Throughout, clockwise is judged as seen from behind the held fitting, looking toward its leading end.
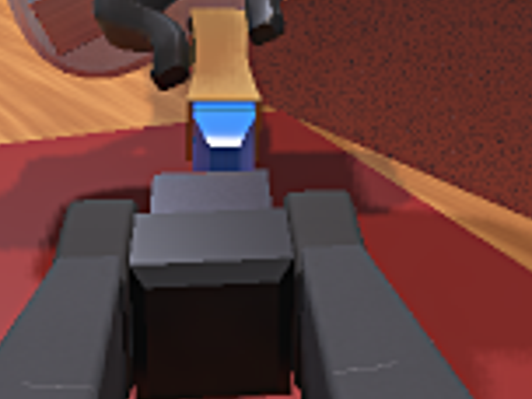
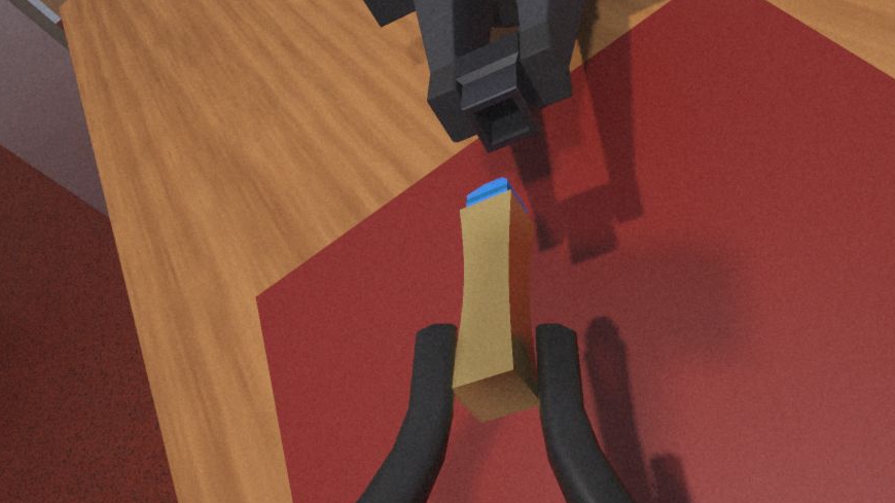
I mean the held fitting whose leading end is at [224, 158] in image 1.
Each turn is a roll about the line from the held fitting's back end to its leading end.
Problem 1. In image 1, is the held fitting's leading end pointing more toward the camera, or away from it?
Toward

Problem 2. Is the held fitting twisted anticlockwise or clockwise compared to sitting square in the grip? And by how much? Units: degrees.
28° anticlockwise
